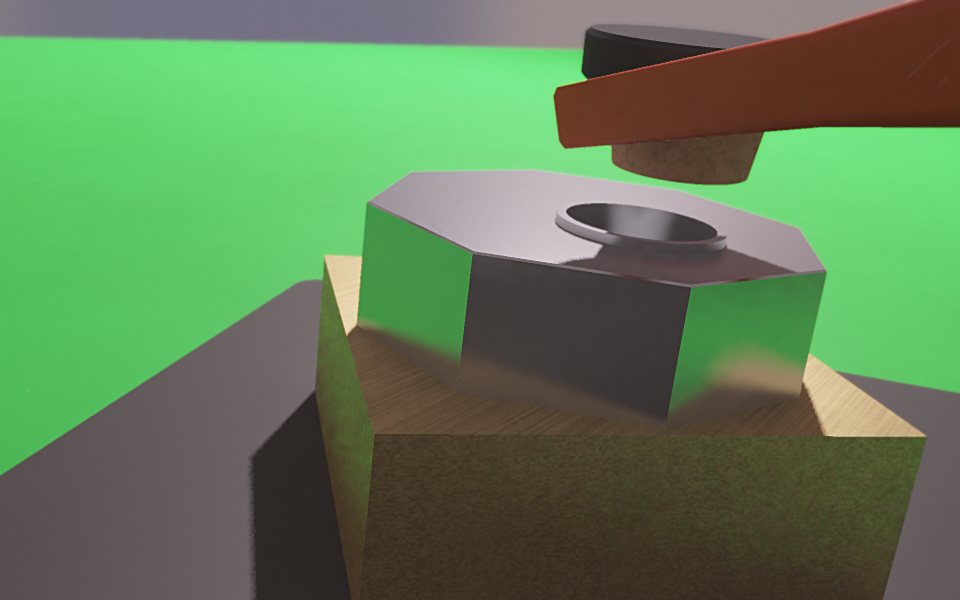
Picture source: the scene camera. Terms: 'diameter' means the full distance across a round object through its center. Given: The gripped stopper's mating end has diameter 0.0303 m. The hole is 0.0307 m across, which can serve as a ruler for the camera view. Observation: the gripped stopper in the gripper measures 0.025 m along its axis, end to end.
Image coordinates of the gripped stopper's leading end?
[679, 168]
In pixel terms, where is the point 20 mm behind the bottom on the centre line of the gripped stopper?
[695, 64]
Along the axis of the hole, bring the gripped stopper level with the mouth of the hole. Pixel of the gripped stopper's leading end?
[668, 229]
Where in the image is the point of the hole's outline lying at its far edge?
[644, 206]
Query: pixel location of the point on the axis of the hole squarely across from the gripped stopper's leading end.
[651, 161]
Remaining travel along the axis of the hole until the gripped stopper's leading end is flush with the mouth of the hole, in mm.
12 mm
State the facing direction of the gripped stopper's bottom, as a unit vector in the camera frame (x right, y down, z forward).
[-0.09, 0.94, 0.34]
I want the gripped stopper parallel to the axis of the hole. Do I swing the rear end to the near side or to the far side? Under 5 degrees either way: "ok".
ok
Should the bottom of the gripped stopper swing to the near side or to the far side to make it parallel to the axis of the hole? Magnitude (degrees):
near side, 3 degrees
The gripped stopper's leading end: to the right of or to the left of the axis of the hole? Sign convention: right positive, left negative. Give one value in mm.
6
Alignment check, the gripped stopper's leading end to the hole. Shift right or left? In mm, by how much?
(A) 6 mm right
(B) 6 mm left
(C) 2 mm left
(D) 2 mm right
B
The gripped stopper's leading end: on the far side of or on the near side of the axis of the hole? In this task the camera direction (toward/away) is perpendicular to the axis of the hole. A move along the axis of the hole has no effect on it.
near side
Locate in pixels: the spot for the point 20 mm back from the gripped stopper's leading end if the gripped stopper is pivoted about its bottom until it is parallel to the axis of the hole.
[697, 63]
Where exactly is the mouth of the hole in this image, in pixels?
[641, 221]
